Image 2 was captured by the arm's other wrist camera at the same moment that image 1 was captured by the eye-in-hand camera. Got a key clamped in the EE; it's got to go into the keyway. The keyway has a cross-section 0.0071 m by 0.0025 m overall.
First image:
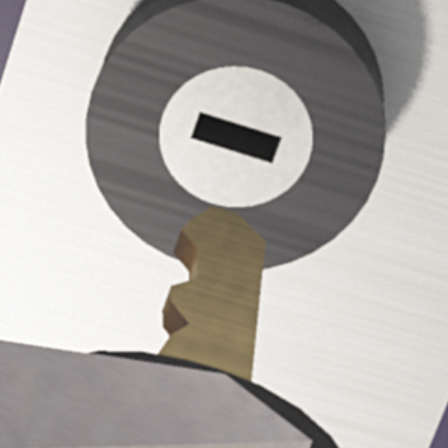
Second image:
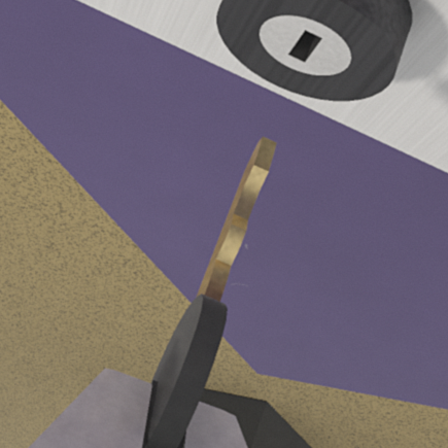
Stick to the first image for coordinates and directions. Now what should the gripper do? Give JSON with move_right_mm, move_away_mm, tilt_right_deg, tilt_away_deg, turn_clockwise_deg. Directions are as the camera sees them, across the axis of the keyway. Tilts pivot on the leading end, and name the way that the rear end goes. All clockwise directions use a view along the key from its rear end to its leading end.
{"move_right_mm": 0.1, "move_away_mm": -0.1, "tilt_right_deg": 0, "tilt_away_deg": 0, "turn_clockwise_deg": 0}
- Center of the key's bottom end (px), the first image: [221, 221]
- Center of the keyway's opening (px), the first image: [236, 137]
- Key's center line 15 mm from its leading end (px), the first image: [204, 323]
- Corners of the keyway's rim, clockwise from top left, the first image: [199, 111], [282, 136], [272, 163], [190, 138]
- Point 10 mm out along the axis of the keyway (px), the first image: [227, 189]
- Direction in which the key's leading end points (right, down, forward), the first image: [-0.06, -0.30, 0.95]
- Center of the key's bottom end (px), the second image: [267, 142]
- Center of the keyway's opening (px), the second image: [305, 46]
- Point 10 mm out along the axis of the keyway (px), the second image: [281, 108]
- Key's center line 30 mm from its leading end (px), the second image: [183, 365]
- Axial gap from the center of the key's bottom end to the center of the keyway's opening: 15.3 mm
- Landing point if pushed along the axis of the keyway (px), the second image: [304, 45]
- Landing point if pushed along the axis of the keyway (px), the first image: [234, 138]
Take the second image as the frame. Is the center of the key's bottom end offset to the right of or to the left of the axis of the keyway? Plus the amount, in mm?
Left, 0.1 mm
